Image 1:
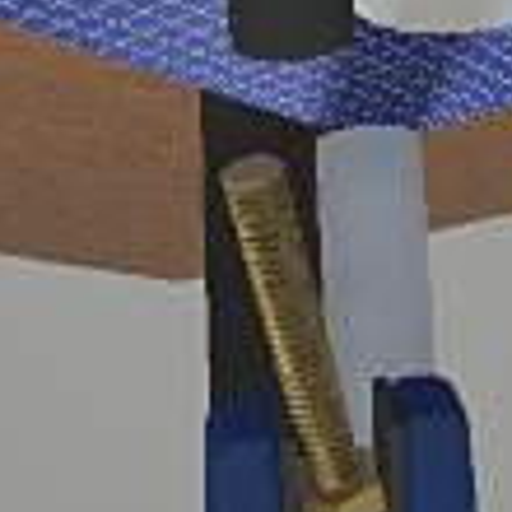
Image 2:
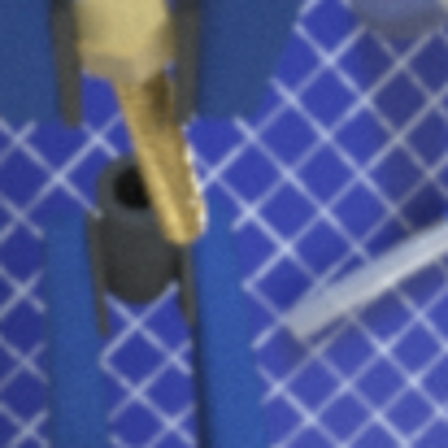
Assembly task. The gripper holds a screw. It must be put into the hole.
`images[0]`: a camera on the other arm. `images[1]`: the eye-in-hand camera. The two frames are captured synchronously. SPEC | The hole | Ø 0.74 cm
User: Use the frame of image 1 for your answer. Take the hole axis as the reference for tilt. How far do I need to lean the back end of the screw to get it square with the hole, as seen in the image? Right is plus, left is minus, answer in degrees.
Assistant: -10°
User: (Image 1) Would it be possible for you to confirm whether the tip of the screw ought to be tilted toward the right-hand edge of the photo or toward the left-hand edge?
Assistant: It ought to be tilted toward the right-hand edge.
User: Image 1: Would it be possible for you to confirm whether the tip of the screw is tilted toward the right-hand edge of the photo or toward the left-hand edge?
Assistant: It is tilted toward the left-hand edge.
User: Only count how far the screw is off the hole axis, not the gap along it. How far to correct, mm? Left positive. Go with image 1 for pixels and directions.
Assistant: -4.8 mm
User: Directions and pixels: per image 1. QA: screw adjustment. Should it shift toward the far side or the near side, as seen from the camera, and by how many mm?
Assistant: Far side, 10.2 mm
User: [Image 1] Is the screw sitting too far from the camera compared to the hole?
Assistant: No
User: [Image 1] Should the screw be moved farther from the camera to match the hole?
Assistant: Yes
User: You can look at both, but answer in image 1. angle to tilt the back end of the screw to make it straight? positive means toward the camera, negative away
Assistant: +4°
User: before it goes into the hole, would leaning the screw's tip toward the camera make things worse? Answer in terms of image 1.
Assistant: yes
